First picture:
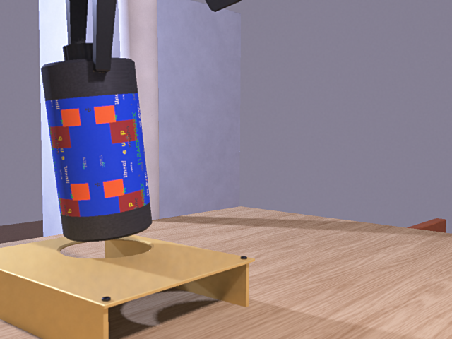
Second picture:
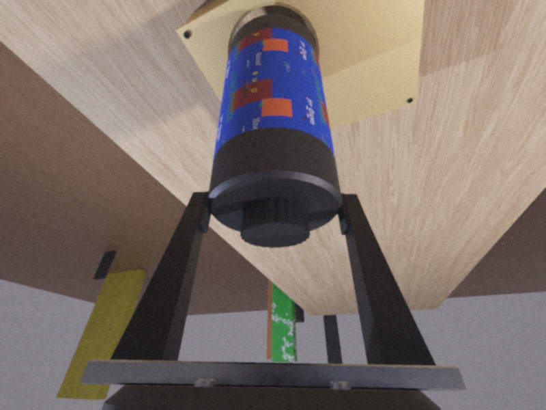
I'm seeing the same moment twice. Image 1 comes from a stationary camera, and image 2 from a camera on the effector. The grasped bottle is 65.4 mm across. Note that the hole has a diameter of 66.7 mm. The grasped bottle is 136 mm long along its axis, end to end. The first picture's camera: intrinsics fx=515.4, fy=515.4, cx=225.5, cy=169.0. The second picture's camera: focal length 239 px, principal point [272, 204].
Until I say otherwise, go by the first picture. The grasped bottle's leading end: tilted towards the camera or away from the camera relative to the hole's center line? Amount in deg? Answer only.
away, 3 deg
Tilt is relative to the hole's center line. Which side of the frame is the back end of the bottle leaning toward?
Left
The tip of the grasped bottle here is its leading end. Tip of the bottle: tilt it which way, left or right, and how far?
6° to the left
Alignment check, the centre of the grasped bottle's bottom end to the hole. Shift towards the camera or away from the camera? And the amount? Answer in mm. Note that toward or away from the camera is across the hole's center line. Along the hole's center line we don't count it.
towards, 1 mm
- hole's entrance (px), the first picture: [106, 247]
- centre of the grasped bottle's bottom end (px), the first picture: [108, 230]
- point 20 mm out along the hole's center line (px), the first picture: [106, 220]
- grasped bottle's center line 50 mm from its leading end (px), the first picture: [100, 164]
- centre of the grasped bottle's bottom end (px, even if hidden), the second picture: [273, 64]
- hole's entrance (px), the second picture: [273, 59]
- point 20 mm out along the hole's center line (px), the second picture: [273, 72]
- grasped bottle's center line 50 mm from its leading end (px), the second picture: [273, 111]
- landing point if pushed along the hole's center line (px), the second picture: [273, 56]
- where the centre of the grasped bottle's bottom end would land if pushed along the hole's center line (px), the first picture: [108, 246]
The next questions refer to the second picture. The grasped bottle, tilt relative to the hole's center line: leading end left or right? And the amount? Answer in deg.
left, 1 deg
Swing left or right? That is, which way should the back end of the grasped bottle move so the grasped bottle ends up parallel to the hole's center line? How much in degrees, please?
left, 1 deg
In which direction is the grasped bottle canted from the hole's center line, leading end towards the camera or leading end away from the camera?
towards
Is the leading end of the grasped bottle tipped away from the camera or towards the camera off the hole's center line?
towards
